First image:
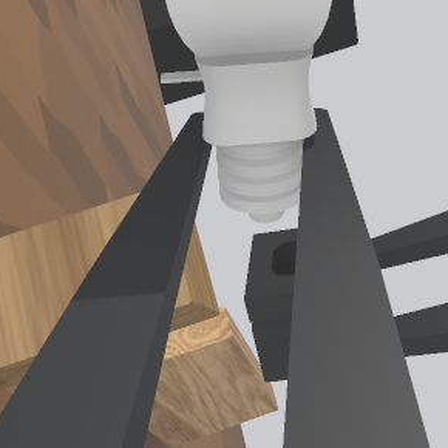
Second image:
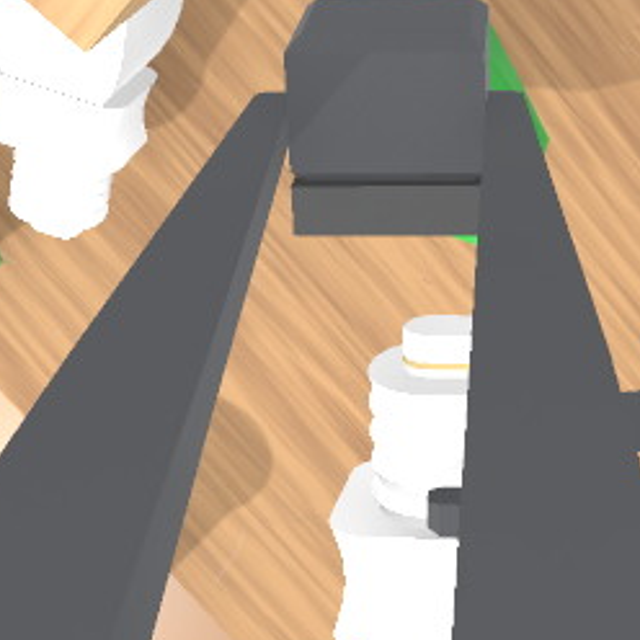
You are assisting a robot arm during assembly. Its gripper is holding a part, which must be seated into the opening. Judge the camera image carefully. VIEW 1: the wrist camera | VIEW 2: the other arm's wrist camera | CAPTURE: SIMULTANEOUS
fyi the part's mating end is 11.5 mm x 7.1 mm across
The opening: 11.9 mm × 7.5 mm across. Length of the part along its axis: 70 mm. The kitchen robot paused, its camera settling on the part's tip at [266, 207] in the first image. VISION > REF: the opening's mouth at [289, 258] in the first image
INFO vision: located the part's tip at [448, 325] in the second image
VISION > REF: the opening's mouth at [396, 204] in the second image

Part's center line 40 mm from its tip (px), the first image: [252, 21]
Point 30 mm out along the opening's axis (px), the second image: [403, 423]
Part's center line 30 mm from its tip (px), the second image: [454, 549]
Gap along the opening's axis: 17 mm
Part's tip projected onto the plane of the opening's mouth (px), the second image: [445, 200]
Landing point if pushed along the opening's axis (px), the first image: [281, 276]
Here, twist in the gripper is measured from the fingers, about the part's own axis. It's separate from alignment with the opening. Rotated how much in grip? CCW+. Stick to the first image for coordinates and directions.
+6°
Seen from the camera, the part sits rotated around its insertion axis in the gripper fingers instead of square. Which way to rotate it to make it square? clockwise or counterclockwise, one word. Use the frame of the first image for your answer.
clockwise
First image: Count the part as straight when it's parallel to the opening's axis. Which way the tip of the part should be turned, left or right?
It should be turned to the right.
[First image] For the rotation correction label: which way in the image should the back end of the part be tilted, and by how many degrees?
Left, 7°
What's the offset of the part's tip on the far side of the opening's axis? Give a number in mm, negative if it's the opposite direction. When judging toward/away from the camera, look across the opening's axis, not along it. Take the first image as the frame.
-5
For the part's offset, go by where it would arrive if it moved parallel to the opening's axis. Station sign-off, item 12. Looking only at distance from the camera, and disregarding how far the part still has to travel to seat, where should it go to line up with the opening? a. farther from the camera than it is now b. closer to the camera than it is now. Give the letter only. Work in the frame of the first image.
a
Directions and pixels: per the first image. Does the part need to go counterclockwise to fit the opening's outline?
No
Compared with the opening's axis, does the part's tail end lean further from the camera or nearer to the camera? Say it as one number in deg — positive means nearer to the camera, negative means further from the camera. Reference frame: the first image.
2
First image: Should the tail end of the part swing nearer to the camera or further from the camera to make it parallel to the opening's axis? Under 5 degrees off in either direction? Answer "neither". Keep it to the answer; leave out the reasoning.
neither
